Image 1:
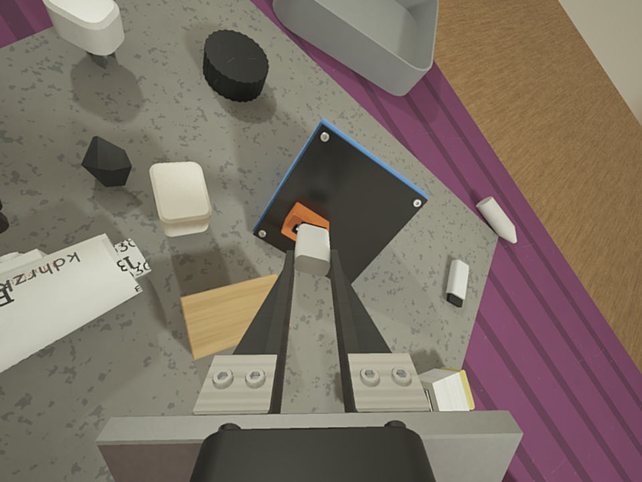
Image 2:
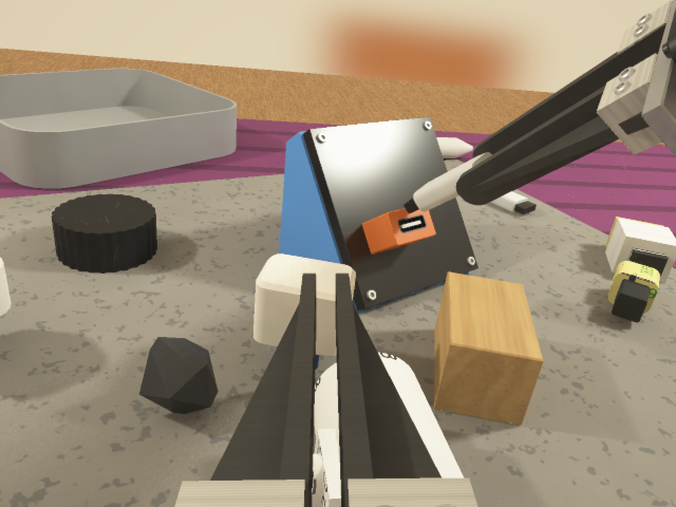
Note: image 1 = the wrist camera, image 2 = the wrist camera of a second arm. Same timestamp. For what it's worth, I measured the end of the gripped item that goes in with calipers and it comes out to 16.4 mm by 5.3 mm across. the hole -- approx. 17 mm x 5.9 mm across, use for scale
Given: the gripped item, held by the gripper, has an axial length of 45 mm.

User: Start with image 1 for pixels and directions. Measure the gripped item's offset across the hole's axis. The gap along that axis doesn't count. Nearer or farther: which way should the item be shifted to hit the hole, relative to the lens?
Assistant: Farther

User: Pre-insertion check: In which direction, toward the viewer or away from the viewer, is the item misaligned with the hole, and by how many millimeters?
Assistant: Toward the viewer, 8.0 mm

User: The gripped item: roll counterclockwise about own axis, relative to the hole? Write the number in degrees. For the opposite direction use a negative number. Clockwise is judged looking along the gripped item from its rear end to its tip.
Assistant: +17.9

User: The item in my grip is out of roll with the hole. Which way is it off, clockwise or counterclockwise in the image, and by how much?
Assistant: Counterclockwise, by 17.9°.

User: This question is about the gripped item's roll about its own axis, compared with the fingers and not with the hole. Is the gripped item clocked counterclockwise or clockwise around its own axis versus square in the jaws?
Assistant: clockwise

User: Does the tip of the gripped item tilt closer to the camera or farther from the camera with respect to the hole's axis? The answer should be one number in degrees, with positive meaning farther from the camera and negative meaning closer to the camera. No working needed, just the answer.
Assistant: +2.0

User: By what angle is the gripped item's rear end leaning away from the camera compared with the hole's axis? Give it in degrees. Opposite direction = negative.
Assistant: -2.0
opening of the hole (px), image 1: x=304, y=234
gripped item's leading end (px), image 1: x=313, y=227
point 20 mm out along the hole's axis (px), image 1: x=302, y=249
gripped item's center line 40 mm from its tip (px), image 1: x=312, y=260
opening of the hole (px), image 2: x=412, y=223
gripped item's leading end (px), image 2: x=415, y=202
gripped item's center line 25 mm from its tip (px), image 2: x=451, y=184
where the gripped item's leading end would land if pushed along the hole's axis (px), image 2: x=408, y=205
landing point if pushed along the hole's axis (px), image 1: x=313, y=224
